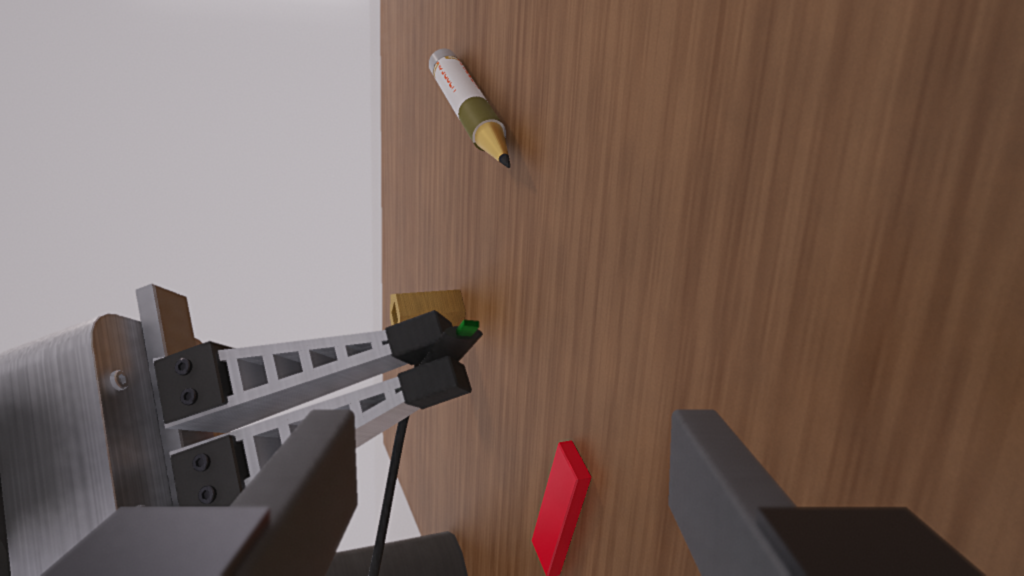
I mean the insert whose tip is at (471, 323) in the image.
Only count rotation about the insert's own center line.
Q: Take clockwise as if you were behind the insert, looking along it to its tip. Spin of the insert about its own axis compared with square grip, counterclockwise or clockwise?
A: Counterclockwise
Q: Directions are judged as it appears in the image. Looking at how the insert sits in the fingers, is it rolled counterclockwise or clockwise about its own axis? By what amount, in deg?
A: Clockwise, 16°
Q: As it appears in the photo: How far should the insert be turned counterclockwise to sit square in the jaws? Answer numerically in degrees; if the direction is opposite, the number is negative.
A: 16
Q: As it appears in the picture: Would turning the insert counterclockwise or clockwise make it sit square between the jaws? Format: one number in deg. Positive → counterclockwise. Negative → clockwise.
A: 16
